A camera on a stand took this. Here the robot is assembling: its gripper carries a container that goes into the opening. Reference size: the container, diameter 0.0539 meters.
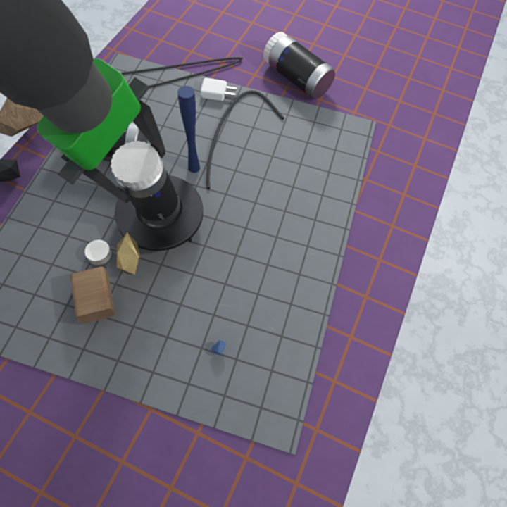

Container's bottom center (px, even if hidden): (159, 206)
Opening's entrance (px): (159, 207)
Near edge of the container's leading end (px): (164, 223)
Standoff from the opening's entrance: 6.2 mm
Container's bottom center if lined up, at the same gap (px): (158, 205)
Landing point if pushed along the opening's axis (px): (160, 209)
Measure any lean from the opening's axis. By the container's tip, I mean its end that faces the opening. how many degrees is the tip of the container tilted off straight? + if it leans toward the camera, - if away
-5°
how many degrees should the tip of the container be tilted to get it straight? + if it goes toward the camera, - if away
+5°
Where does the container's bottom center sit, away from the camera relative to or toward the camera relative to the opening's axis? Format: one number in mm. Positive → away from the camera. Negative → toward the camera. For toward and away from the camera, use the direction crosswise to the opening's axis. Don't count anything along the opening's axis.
-2.2
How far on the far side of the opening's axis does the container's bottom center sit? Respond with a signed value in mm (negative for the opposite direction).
-2.2
